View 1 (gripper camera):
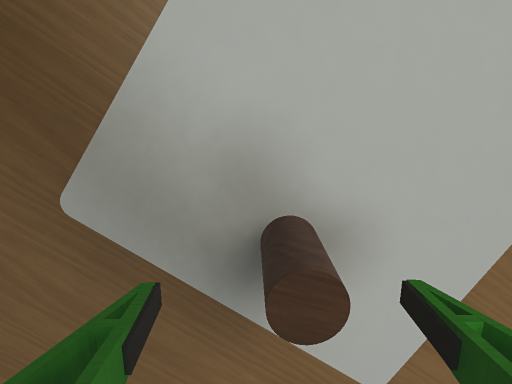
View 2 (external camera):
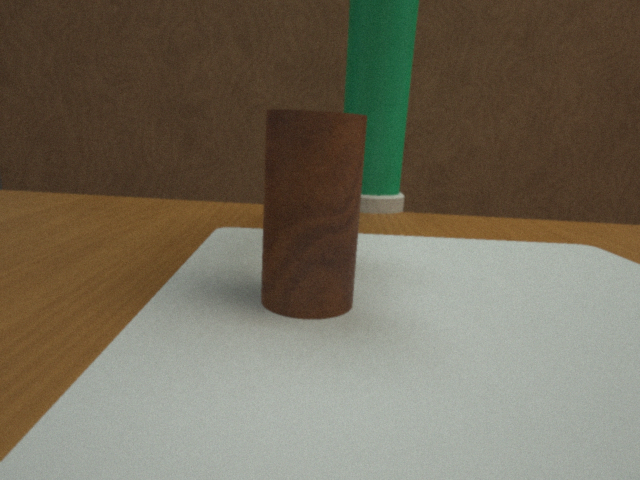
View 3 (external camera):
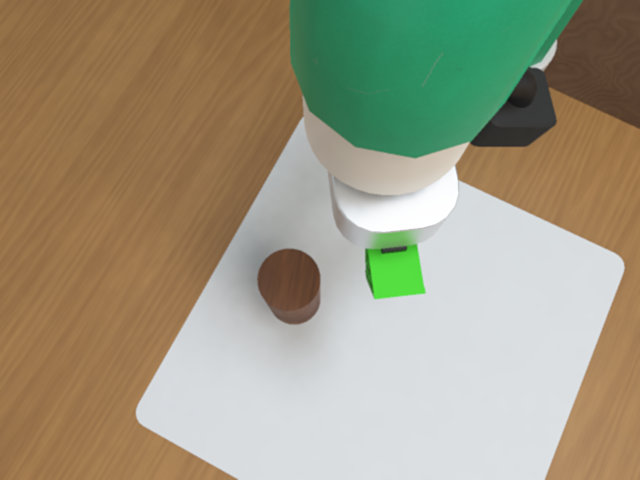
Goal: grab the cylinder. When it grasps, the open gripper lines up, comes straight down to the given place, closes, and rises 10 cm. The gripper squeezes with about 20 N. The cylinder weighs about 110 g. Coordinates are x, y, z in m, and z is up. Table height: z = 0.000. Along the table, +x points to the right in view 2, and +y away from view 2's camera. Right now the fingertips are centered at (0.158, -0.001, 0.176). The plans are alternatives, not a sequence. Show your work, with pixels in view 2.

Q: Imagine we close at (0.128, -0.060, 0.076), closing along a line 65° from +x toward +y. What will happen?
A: Open fingertips: (277, 163) and (346, 158)
Their height above the table: 0.076 m
Way in: clear.
The fingers overlap it by 0.023 m from their tips.
Width at the pads: 0.050 m
Once gripped, the pads press on it head-on.
Weight: about 110 g
Center of mass: (311, 211), 0.004 m horizontally from the middle of where it's gripped
The pads can hold that.
Answer: It's held firmly, and lifts cleanly.

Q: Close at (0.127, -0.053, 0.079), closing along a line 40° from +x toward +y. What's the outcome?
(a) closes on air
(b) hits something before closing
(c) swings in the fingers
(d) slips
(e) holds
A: Open fingertips: (250, 152) and (369, 154)
Their height above the table: 0.079 m
Way in: clear.
The fingers overlap it by 0.019 m from their tips.
Width at the pads: 0.049 m
Once gripped, the pads press on it head-on.
Weight: about 110 g
Center of mass: (311, 211), 0.001 m horizontally from the middle of where it's gripped
The pads can hold that.
Answer: e

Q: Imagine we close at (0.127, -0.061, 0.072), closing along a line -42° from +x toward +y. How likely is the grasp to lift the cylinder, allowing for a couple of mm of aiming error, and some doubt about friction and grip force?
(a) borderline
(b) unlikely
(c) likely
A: Open fingertips: (262, 162) and (379, 177)
Their height above the table: 0.072 m
Way in: clear.
The fingers overlap it by 0.027 m from their tips.
Width at the pads: 0.049 m
Once gripped, the pads press on it about 5° from head-on.
Weight: about 110 g
Center of mass: (311, 211), 0.006 m horizontally from the middle of where it's gripped
The pads can hold that.
Answer: c

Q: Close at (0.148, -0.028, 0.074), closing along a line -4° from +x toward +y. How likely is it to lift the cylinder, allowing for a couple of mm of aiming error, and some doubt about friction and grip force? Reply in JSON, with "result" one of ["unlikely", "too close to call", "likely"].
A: Open fingertips: (285, 159) and (423, 168)
Their height above the table: 0.074 m
Way in: clear.
The fingers overlap it by 0.025 m from their tips.
They only catch its edge, so the first finger pushes it aside.
Answer: {"result": "unlikely"}

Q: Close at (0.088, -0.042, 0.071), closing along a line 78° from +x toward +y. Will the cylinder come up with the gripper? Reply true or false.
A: Open fingertips: (210, 169) and (266, 161)
Their height above the table: 0.071 m
Way in: clear.
Between the pads: nothing. They close 0.011 m to the side of it.
Answer: false
